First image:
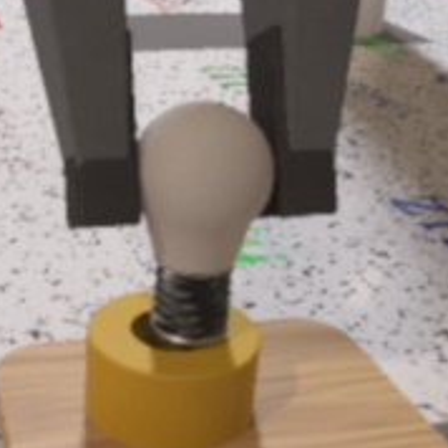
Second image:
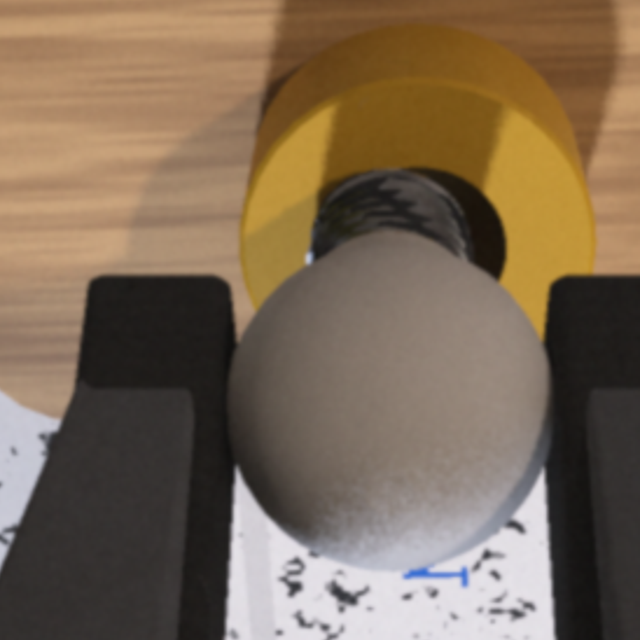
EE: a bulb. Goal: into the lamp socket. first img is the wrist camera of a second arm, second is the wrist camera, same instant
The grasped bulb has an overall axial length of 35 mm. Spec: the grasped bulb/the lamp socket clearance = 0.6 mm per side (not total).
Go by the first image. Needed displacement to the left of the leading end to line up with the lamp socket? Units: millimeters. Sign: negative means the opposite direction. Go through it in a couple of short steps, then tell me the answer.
Leading end at x=188, y=326, lamp socket at x=173, y=329
Gap along the axis ≈ 0.9 mm
Pushed straight in, it lands at x=188, y=332
Its miss has a component of 15.3 px to the right
Scale that way ≈ 6.62 px/mm
Offset = 15.3 / 6.62 = 2.3 mm
Answer: 2.3

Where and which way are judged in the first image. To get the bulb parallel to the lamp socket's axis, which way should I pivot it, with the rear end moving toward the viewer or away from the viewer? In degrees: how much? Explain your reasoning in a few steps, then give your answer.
If it were straight, the bulb would be seen about 60° from end-on
It's seen about 60° from end-on
Its rear end leans 60 - 60 = 0°
Answer: 0°

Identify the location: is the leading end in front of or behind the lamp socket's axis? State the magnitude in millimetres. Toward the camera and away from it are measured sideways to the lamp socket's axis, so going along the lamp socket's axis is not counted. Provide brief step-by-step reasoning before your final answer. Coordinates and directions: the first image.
The first image: leading end at x=188, y=326, lamp socket at x=173, y=329
The second image: leading end at x=390, y=240, lamp socket at x=417, y=251
Let g be the gap along the axis, d the offset away from the first image's camera, and s the offset to the right in the first image
s ≈ 2.3 mm
In the first image it looks 0.5 mm out along the axis: 0.86 g + 0.5 d = 0.5
In the second image it looks -0.8 mm out along the axis: 0.41 g + 0.85 d - 0.32 s = -0.8
Solving: g = 0.9 mm, d = -0.5 mm
Answer: in front, 0.5 mm
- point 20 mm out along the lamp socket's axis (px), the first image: x=182, y=207
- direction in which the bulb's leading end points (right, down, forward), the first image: [-0.03, 0.91, 0.41]
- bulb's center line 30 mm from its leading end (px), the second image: x=390, y=450
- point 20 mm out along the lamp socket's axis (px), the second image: x=421, y=379
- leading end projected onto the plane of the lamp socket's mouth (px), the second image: x=390, y=235
